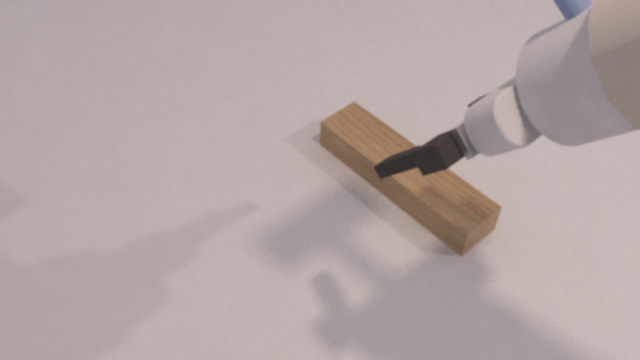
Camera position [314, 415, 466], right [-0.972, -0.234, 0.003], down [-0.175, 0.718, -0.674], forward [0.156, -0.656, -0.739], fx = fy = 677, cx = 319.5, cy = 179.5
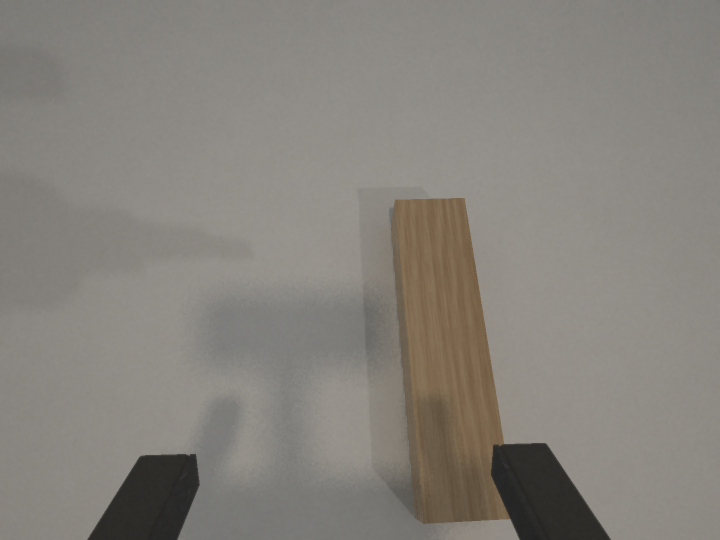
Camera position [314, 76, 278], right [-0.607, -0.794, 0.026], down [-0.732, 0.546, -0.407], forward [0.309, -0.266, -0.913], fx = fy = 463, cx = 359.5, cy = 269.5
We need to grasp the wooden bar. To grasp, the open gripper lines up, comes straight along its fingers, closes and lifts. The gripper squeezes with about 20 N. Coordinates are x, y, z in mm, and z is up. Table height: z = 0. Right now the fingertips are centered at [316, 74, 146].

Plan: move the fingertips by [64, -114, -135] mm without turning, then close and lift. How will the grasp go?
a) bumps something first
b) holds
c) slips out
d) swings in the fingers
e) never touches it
b

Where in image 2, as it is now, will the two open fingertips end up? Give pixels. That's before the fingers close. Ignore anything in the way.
[369, 266] and [489, 264]

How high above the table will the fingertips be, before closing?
11 mm

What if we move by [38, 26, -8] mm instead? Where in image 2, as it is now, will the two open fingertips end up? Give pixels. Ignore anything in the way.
[61, 414] and [330, 407]

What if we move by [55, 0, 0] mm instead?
[106, 309] and [366, 304]

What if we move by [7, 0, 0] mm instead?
[185, 445] and [473, 437]

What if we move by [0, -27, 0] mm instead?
[284, 404] and [560, 396]

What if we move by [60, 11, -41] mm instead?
[124, 351] and [330, 346]

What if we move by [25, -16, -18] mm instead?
[218, 369] and [455, 363]

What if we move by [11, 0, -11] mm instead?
[190, 436] and [454, 428]

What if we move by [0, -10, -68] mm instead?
[270, 454] and [461, 448]
